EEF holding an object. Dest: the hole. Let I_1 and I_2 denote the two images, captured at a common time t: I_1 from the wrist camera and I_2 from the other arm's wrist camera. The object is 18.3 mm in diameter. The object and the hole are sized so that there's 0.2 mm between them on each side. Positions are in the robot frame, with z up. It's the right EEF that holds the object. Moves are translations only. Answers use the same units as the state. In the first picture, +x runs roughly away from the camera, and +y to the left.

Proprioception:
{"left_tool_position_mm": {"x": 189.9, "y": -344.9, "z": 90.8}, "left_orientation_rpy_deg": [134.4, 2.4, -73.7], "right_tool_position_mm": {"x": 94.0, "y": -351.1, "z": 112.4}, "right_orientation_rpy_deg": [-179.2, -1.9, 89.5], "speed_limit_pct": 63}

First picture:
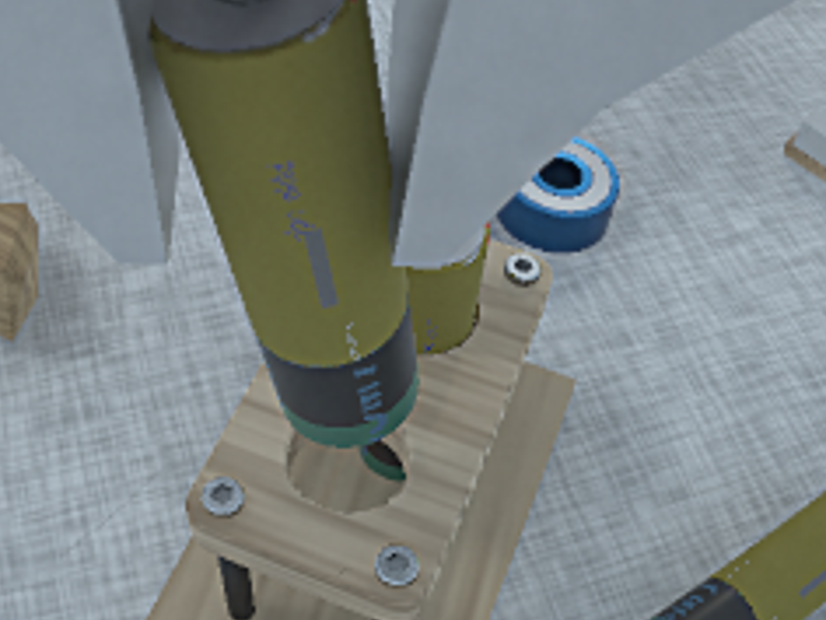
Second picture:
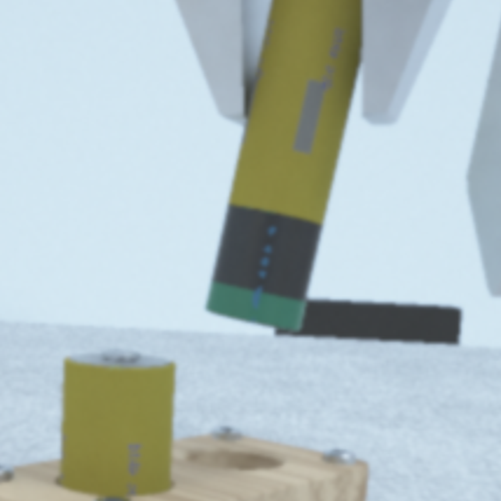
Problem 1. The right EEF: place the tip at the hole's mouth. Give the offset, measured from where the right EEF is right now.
{"x": 4.3, "y": -0.9, "z": -25.5}
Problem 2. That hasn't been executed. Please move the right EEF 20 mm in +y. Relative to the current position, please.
{"x": 0.0, "y": 20.0, "z": 0.0}
